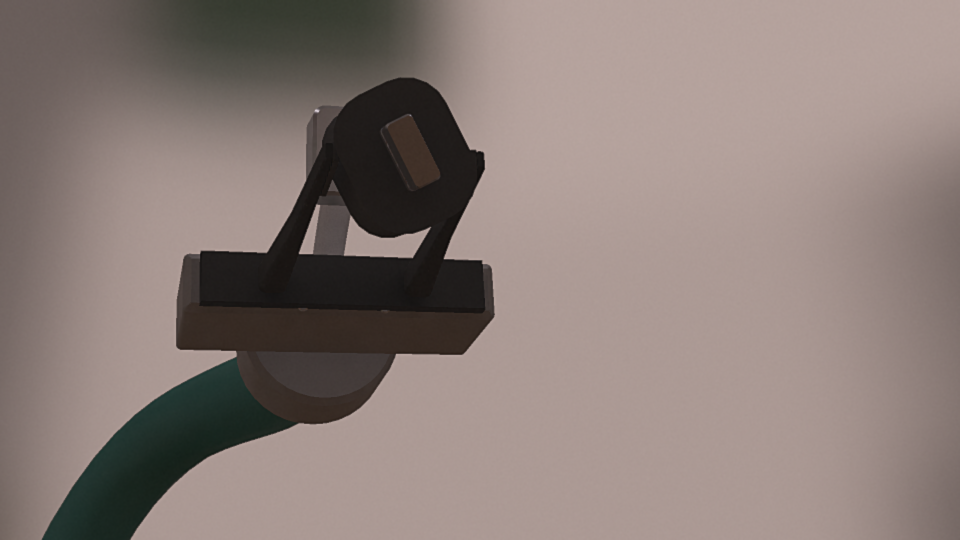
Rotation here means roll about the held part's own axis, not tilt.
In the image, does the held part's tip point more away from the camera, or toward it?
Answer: toward

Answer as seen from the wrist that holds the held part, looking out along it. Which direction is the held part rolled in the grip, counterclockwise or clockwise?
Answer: clockwise
